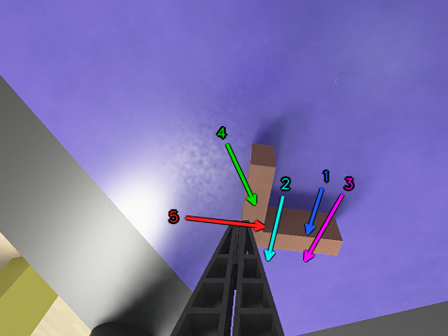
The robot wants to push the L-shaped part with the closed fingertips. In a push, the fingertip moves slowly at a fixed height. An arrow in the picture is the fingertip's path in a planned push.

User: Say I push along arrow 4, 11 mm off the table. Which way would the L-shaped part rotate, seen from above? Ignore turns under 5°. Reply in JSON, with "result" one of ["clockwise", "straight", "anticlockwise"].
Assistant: {"result": "straight"}
